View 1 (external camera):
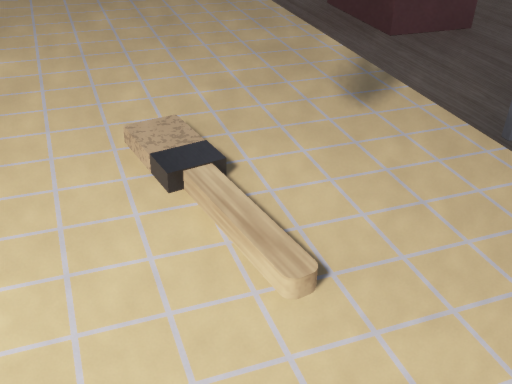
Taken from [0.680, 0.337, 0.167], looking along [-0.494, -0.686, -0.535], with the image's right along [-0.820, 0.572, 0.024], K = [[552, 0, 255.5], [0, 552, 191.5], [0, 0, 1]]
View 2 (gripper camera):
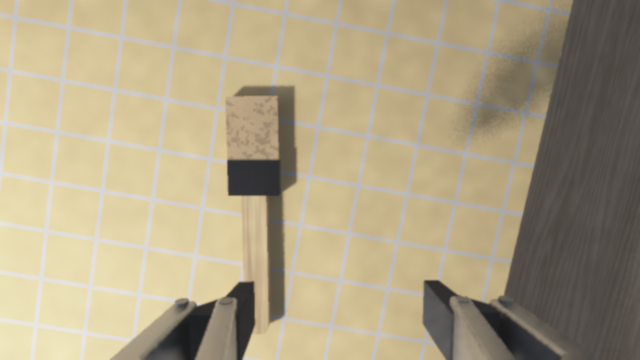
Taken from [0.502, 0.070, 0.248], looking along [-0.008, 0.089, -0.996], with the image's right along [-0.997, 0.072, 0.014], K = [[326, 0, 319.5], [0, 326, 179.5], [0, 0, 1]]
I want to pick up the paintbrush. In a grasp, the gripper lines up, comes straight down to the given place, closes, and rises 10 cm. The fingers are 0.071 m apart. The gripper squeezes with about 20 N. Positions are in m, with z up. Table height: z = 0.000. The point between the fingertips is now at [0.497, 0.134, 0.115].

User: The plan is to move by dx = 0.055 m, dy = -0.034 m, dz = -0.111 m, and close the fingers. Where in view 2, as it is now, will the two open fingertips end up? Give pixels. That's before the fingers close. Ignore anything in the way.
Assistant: [204, 196] and [299, 196]

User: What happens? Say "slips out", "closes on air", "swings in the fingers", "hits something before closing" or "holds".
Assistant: holds

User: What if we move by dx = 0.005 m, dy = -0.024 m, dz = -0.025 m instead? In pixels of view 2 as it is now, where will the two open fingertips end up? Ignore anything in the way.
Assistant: [249, 232] and [393, 232]

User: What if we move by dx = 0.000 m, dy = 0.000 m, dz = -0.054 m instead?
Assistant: [271, 260] and [393, 260]

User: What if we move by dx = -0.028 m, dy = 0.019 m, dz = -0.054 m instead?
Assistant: [321, 287] and [440, 287]

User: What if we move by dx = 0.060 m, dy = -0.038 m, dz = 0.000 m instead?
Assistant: [100, 226] and [274, 225]

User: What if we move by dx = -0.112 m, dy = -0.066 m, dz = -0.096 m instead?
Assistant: [432, 137] and [532, 137]

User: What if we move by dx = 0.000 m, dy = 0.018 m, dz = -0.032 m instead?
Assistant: [269, 308] and [404, 307]

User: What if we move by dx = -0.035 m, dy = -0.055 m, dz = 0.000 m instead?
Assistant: [328, 167] and [501, 167]

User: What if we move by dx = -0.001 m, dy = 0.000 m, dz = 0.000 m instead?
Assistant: [258, 303] and [426, 302]
